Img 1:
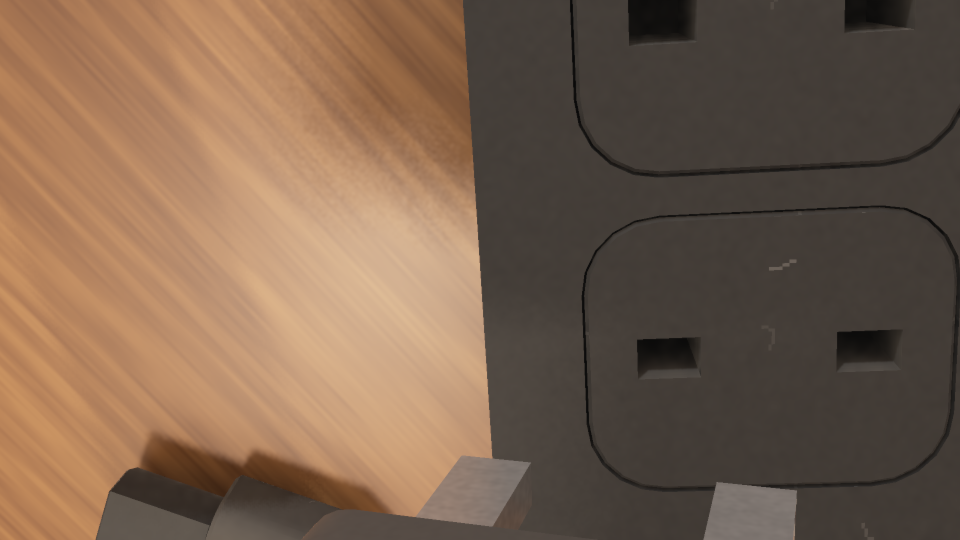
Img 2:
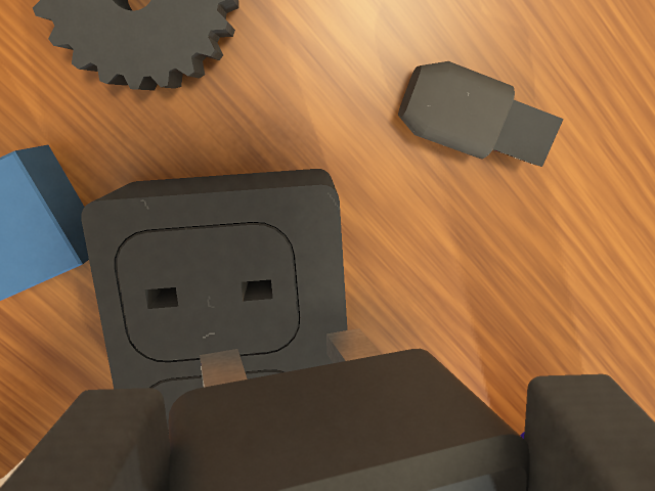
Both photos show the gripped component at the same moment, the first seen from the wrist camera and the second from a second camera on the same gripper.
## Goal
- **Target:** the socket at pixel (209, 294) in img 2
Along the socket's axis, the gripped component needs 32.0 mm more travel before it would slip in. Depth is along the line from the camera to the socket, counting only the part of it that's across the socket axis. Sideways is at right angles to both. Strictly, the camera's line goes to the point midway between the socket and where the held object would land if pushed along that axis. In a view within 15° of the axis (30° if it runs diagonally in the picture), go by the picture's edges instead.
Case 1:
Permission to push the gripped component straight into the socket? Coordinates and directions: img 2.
No. Tilt the gripped component's back end 13.0 degrees to the left and 5.0 degrees further from the camera, pivoting on its tip. Shift the gripped component 17.0 mm to the left and 6.3 mm further from the camera. Then guide it straight in.
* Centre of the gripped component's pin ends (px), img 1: [622, 491]
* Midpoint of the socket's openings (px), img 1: [768, 354]
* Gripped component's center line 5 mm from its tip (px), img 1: [611, 519]
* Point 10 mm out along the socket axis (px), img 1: [787, 387]
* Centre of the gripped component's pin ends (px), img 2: [283, 350]
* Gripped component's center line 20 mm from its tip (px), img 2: [312, 410]
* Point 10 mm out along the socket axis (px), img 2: [201, 310]
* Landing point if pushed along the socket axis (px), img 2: [287, 287]
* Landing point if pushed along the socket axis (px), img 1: [605, 361]
